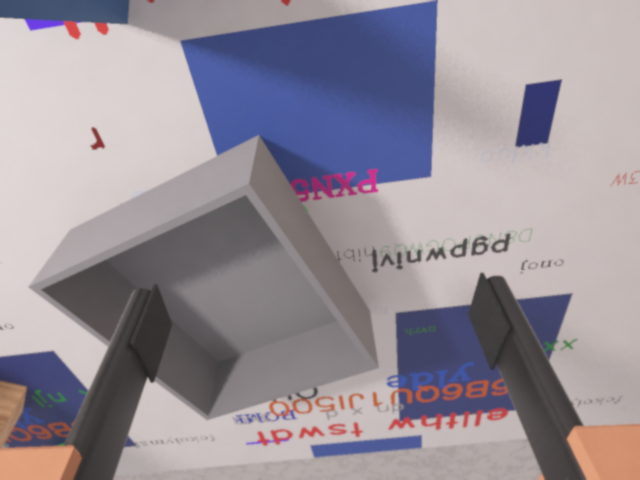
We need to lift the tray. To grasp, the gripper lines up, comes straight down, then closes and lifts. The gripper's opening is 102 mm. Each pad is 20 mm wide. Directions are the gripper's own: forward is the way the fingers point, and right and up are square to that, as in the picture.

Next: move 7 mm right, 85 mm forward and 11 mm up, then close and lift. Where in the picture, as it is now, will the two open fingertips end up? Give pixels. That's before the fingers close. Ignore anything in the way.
(221, 153) and (436, 146)

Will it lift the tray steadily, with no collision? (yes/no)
no
